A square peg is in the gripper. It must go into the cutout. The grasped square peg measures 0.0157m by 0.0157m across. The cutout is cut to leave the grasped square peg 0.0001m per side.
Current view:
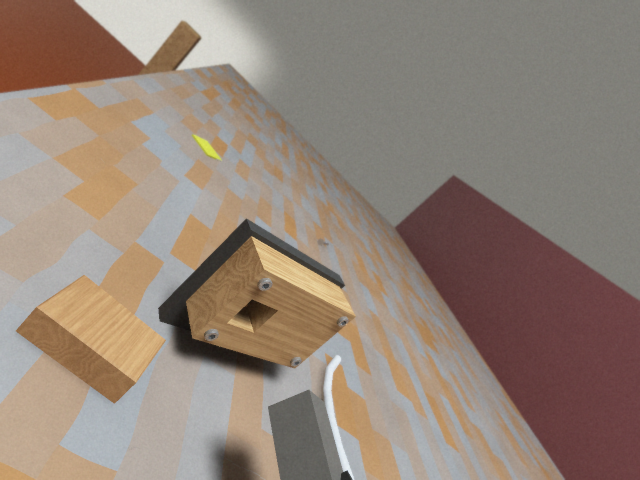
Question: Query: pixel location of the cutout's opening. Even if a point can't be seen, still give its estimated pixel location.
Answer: [253, 316]
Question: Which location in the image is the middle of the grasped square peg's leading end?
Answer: [297, 403]
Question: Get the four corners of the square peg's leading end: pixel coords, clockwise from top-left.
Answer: [267, 406], [309, 388], [324, 401], [285, 417]
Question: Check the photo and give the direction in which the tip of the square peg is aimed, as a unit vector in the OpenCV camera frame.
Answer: [-0.26, -0.71, 0.66]
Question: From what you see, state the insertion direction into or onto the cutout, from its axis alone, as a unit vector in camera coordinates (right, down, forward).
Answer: [-0.36, -0.62, 0.70]
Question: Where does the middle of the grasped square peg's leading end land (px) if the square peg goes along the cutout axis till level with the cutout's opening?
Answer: [264, 309]
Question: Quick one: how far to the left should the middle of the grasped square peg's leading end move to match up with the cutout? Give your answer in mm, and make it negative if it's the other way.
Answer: 5.3
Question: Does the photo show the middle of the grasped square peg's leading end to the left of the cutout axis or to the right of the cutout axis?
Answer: Right
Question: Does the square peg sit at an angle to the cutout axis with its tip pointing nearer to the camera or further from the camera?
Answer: Nearer
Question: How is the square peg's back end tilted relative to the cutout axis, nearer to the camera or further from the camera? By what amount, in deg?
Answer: 4 deg further
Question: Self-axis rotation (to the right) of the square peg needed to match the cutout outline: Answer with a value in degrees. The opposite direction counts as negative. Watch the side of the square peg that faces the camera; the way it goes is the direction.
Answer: -19
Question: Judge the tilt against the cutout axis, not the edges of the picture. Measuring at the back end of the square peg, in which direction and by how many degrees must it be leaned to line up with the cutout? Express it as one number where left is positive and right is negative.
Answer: -7°
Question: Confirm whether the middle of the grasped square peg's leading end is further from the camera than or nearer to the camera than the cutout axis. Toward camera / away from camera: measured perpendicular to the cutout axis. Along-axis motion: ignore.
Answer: Nearer
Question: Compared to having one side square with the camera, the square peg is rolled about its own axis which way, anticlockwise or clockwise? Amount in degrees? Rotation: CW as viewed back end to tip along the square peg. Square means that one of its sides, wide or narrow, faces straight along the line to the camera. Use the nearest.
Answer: 18 deg anticlockwise
